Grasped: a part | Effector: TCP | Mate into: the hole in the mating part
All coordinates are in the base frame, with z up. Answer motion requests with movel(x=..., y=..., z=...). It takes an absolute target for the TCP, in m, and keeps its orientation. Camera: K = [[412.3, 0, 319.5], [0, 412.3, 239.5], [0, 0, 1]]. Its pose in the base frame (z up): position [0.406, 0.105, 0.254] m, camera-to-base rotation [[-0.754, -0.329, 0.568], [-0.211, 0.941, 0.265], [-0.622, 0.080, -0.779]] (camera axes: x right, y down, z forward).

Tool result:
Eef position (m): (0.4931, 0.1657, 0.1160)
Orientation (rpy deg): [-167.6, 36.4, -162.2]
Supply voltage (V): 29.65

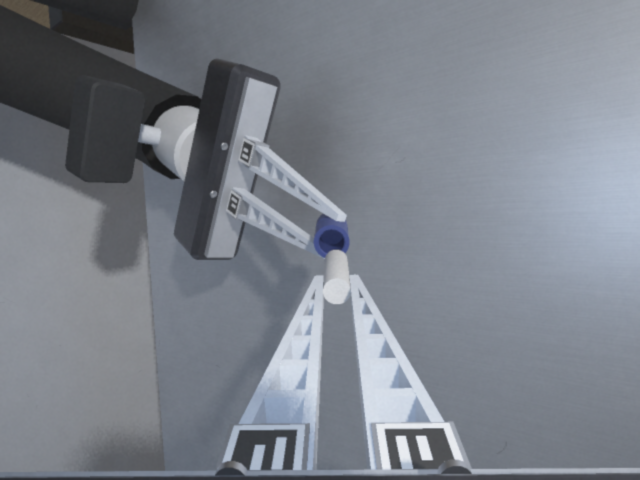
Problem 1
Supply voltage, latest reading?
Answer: 29.65 V

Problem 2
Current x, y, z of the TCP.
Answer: (0.4931, 0.1657, 0.1160)

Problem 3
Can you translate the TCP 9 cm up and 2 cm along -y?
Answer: movel(x=0.4931, y=0.1457, z=0.2060)

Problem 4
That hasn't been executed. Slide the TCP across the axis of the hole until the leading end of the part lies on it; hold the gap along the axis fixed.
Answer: movel(x=0.4955, y=0.1610, z=0.1181)
